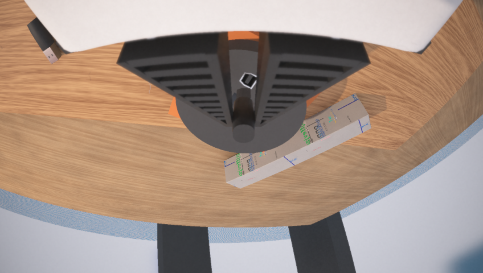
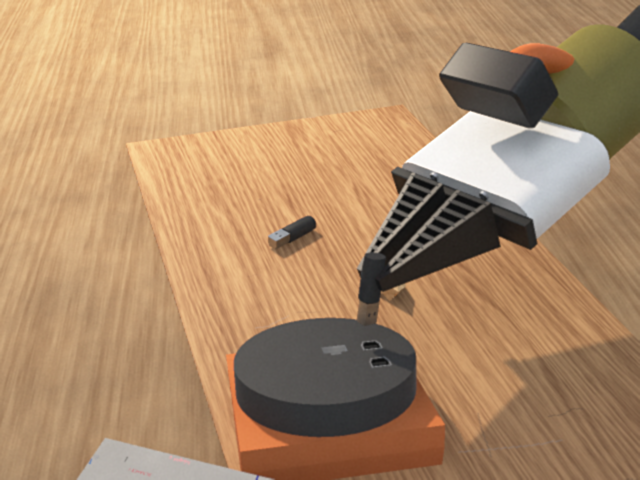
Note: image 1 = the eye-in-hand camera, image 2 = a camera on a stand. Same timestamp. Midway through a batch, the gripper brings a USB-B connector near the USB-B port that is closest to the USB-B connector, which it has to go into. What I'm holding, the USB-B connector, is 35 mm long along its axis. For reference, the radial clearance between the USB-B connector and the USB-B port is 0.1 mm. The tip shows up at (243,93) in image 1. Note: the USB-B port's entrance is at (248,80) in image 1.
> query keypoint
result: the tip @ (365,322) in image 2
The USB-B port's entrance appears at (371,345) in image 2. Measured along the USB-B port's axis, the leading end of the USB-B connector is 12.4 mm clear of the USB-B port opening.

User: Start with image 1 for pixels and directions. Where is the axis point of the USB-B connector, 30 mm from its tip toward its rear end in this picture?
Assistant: (243,126)
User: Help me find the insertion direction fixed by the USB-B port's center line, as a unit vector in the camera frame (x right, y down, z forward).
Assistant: [0.09, -0.73, 0.67]
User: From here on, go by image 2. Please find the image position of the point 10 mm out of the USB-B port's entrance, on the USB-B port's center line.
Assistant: (370,326)
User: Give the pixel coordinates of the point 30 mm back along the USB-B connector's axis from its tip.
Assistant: (373,265)
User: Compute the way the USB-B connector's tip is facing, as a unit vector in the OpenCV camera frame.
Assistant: [-0.11, 0.94, 0.33]
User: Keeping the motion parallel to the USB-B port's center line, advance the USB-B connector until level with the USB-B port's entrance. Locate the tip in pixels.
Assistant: (366,344)
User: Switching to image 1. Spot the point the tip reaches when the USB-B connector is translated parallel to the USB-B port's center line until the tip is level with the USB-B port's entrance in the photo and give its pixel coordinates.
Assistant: (245,82)
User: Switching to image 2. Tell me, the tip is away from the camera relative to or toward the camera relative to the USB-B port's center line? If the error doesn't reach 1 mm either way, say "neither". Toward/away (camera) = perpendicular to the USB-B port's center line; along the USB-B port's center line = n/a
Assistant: neither
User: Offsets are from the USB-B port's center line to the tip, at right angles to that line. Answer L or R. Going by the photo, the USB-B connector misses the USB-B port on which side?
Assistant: L
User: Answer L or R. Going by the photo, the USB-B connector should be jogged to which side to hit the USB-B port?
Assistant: R
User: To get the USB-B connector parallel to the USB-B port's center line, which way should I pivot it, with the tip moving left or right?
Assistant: right
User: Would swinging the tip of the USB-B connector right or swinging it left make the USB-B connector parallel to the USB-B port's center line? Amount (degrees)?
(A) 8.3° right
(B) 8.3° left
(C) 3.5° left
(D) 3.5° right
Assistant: A
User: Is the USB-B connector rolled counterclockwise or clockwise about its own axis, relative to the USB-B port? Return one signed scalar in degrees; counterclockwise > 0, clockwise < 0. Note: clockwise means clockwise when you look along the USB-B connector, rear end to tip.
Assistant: 27.8
